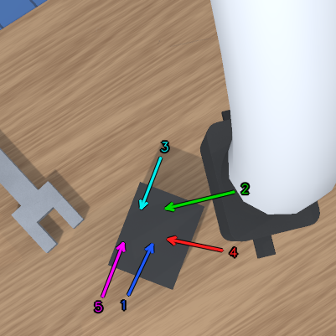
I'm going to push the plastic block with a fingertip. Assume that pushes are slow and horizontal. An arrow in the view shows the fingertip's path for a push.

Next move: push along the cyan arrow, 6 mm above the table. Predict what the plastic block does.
It slides, and turns counterclockwise by about 25° (seen from above).
